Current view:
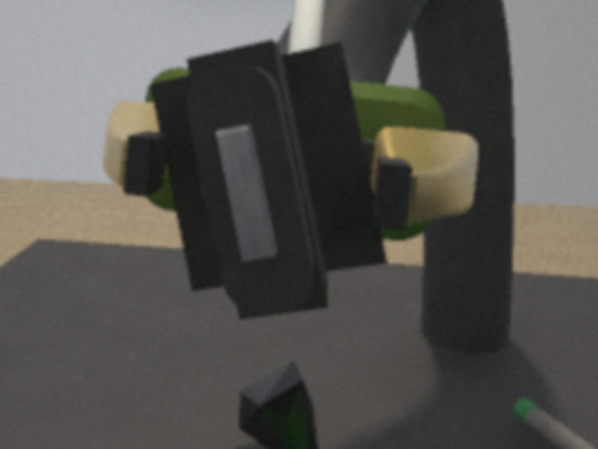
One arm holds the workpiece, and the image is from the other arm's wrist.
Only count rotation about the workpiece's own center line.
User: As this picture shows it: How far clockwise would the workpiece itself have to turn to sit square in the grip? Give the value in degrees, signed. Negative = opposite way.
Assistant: 17

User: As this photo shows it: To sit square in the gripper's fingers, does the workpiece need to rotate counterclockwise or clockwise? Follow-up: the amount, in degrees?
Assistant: Clockwise, 17°

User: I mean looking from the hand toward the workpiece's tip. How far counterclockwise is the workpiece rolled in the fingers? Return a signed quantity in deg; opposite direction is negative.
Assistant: -17
